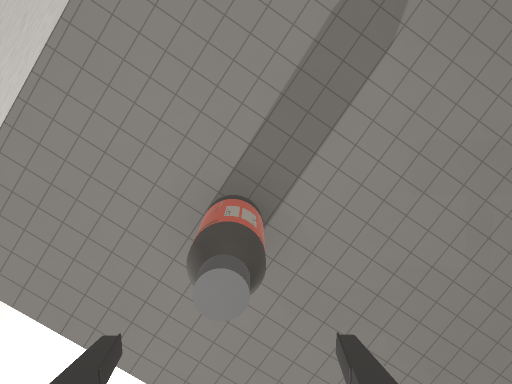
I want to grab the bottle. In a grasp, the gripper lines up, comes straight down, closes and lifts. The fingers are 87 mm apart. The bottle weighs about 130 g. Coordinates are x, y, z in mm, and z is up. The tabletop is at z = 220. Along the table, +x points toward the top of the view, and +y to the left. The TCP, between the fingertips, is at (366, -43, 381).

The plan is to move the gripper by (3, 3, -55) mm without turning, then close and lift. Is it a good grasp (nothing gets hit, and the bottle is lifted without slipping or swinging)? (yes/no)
yes
